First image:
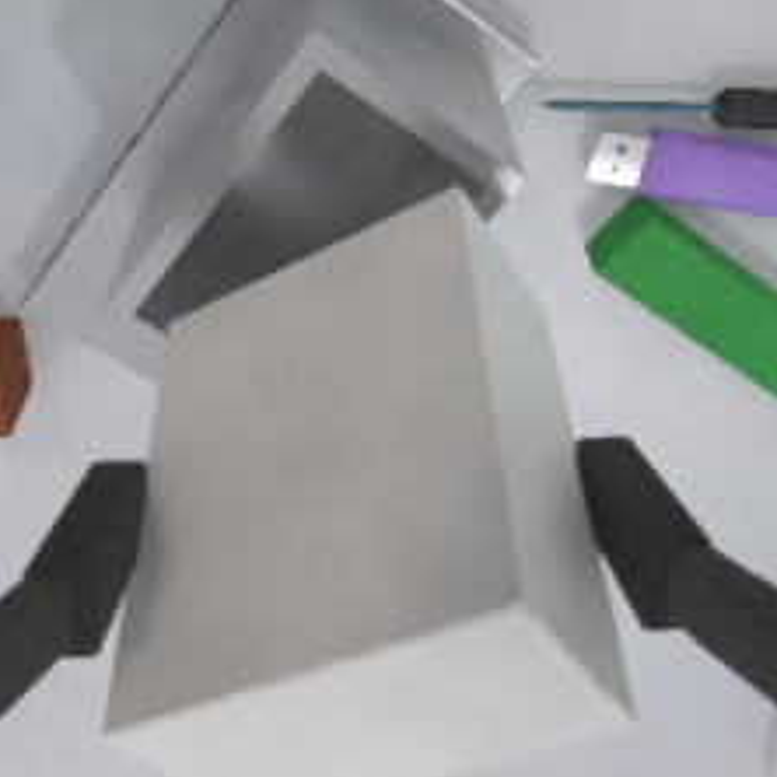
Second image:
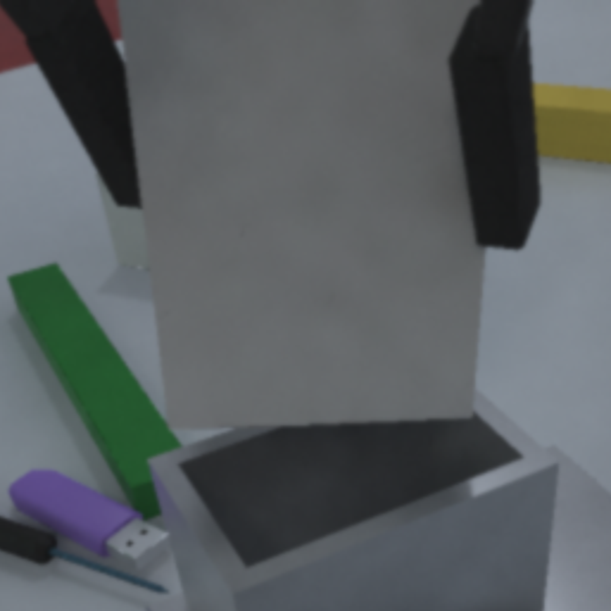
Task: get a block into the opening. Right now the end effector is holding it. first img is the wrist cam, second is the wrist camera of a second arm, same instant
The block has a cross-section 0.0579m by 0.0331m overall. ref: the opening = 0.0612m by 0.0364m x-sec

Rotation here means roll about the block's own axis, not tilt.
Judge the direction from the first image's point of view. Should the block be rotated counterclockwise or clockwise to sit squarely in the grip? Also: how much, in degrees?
29° clockwise
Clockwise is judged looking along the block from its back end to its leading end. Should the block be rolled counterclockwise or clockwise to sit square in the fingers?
clockwise
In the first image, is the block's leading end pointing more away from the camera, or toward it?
away
